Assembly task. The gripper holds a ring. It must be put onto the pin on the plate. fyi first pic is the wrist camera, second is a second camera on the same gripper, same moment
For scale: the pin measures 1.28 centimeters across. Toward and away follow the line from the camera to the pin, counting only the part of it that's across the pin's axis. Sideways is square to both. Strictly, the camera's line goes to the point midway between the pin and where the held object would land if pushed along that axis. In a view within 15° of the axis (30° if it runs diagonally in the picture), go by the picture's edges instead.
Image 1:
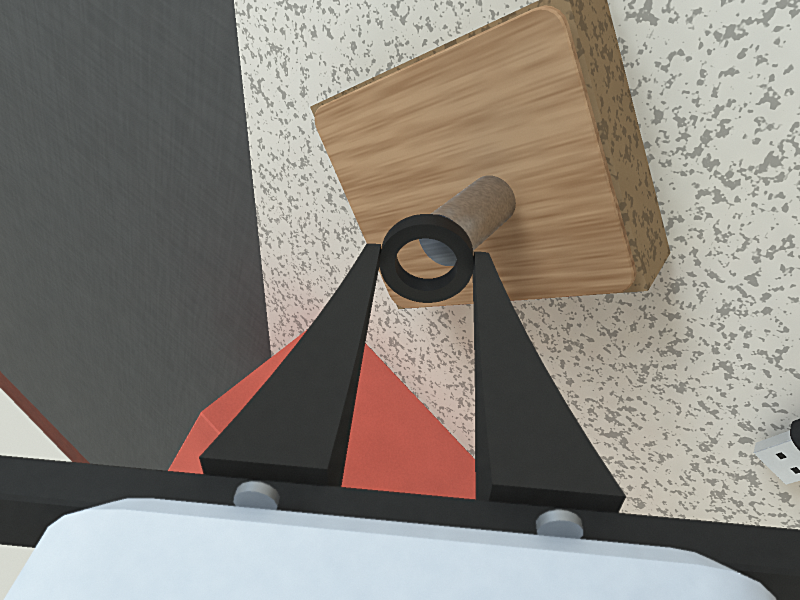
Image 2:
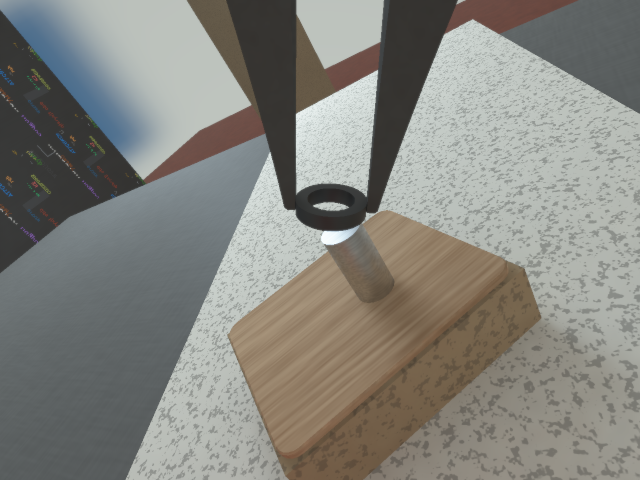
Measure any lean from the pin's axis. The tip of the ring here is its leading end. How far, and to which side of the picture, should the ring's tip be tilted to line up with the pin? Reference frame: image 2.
29° to the right
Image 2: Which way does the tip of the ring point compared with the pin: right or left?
Left
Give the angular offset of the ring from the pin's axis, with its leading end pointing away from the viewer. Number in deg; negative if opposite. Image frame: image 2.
9
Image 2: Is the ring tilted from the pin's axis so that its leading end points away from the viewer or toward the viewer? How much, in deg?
away, 9°
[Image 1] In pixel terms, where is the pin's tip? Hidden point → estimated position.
(441,240)
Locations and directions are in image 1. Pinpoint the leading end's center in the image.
(427,253)
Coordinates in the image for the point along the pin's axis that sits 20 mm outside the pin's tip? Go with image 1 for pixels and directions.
(390,282)
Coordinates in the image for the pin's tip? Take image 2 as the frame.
(340,229)
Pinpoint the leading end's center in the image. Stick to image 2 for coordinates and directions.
(330,213)
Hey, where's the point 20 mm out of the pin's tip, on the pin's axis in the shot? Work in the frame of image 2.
(306,173)
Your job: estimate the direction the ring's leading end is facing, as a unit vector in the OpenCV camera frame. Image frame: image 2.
[-0.02, 0.84, 0.55]
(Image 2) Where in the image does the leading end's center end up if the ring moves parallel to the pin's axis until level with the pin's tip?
(340,230)
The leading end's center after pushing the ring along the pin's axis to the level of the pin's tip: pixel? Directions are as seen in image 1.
(442,241)
